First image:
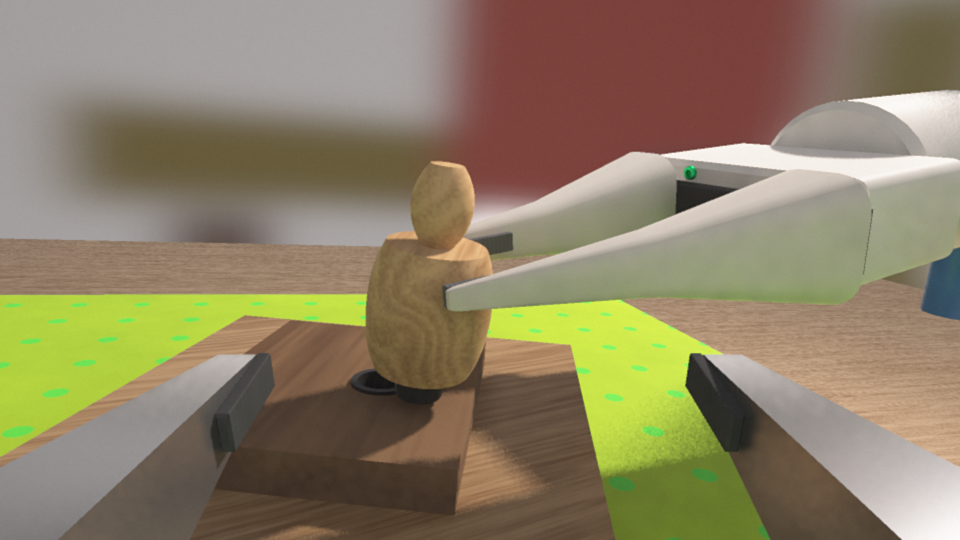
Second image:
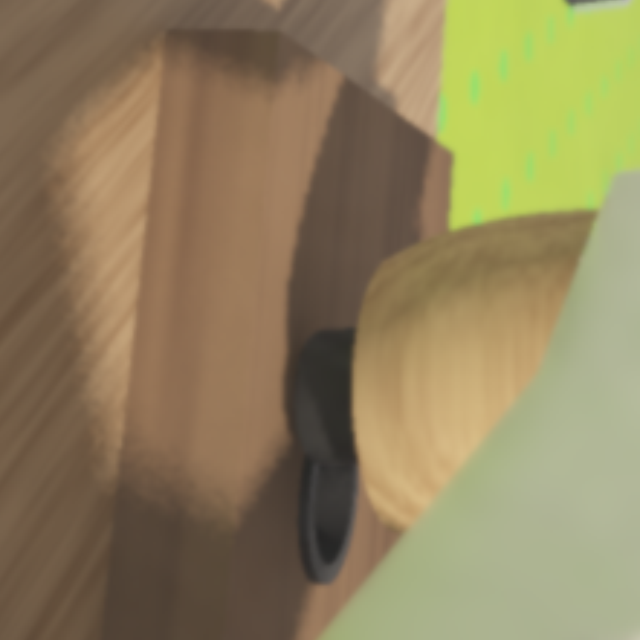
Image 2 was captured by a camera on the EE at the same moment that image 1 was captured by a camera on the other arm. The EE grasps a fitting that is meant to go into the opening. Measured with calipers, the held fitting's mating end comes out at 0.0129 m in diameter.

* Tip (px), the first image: (418, 392)
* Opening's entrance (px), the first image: (382, 379)
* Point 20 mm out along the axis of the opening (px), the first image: (384, 312)
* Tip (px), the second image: (318, 397)
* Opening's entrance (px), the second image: (335, 494)
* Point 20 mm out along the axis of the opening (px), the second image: (529, 501)
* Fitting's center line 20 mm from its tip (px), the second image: (518, 385)
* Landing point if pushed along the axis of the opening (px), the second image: (307, 397)
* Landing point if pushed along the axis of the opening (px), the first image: (418, 396)
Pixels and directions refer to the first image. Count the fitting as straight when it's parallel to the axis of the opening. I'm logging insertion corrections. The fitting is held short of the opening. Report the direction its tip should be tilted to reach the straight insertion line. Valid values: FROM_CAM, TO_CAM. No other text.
TO_CAM
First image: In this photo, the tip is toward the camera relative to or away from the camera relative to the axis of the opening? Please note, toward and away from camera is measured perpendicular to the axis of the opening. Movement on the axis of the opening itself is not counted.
Toward
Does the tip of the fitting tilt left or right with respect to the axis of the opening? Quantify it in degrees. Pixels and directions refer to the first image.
Left, 4°
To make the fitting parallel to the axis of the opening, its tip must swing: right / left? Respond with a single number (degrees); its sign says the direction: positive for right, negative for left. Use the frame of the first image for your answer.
4
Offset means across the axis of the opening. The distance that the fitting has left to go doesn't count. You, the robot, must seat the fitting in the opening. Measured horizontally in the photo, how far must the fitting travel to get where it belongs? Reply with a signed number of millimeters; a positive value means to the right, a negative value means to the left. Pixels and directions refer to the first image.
-10.2 mm
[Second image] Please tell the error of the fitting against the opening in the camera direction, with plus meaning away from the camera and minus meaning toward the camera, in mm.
-12.2 mm
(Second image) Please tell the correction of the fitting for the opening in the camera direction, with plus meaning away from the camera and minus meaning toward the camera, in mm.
+12.2 mm
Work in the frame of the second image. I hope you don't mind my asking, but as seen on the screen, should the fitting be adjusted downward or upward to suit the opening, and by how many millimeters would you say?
Downward, 9.2 mm
